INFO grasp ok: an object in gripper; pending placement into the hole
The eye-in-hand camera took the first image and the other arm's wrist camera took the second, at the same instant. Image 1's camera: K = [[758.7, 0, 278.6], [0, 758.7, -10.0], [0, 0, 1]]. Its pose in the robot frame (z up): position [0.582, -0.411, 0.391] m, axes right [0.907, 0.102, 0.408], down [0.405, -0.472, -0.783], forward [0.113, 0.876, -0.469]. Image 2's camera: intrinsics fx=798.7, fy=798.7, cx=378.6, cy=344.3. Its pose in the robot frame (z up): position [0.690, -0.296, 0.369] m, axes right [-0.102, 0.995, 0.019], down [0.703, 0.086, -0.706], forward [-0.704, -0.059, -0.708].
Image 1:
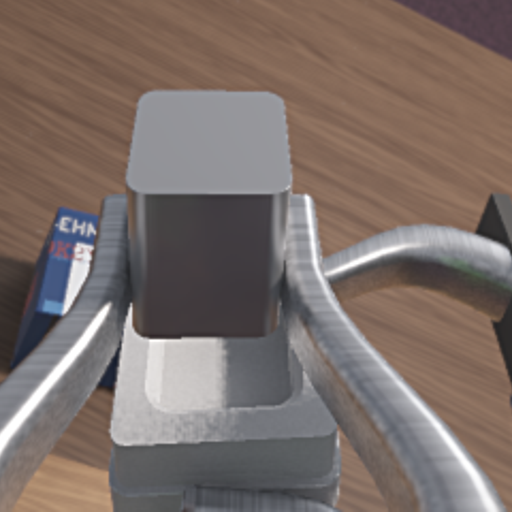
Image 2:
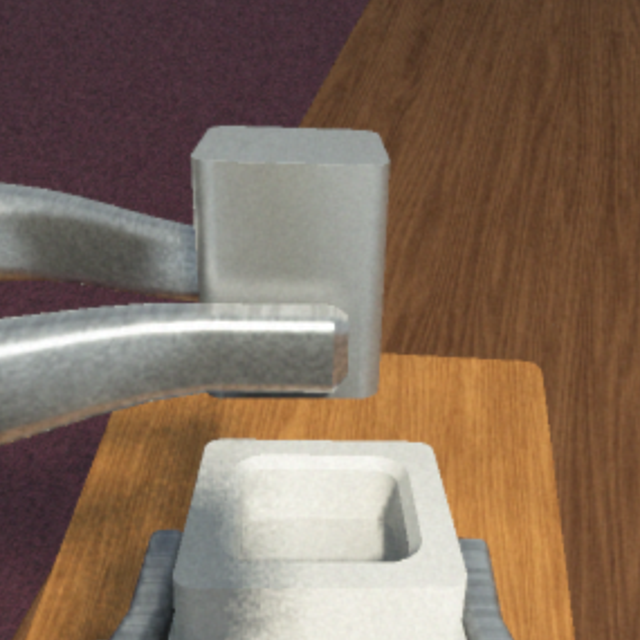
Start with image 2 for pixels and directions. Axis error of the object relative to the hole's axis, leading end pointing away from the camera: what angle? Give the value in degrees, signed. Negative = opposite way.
2
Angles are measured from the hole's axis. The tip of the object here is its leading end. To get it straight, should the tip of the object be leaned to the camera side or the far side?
Lean it 2° to the camera side.
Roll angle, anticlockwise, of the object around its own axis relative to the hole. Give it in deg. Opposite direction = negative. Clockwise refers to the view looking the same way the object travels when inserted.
0
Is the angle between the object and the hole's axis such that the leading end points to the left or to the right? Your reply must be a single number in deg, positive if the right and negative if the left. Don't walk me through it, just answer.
1
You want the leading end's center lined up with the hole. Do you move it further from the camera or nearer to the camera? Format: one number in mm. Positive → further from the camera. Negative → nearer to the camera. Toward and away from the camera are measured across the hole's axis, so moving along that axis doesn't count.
-3.0
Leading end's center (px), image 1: [207, 277]
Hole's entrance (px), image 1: [225, 339]
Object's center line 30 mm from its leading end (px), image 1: [210, 151]
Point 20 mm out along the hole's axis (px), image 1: [223, 270]
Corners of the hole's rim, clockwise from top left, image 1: [163, 287], [286, 282], [296, 399], [152, 405]
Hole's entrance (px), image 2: [321, 503]
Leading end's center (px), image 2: [293, 360]
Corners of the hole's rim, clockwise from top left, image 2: [244, 459], [396, 461], [413, 555], [228, 554]
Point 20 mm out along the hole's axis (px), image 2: [325, 392]
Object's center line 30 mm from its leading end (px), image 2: [293, 165]
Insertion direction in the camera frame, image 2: [-0.06, 0.92, 0.38]
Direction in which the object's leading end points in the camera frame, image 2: [-0.04, 0.91, 0.42]
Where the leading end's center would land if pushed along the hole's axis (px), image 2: [290, 492]
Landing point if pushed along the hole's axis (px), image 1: [210, 362]
